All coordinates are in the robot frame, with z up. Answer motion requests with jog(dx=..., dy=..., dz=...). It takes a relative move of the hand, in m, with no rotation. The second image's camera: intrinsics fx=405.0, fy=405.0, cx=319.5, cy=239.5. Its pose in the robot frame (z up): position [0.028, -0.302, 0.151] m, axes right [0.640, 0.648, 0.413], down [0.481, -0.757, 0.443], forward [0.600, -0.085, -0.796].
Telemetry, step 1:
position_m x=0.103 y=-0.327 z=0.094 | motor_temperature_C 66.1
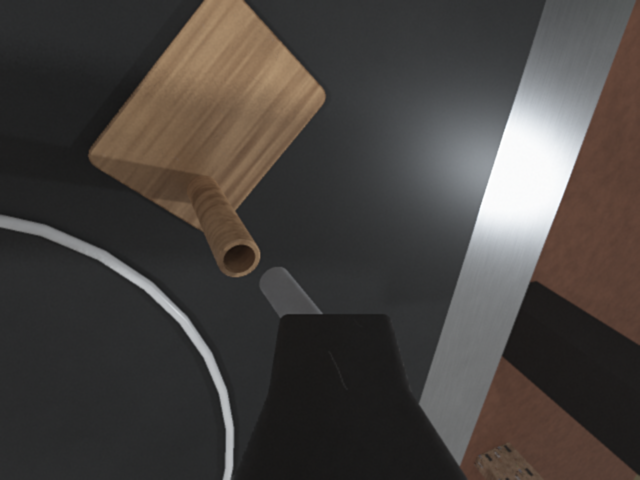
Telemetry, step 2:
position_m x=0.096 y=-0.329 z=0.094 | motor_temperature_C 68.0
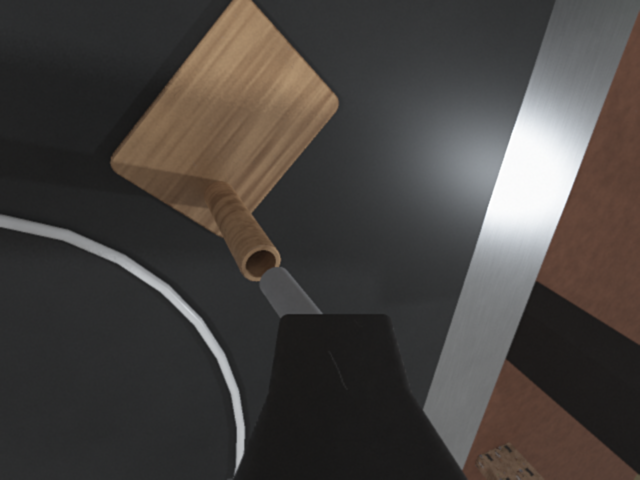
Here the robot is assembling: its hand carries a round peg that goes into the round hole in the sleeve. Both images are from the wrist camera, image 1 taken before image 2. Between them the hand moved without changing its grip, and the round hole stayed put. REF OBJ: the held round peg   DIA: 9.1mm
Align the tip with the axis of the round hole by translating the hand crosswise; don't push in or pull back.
jog(dx=-0.002, dy=0.000, dz=0.000)
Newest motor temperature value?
68.0 C
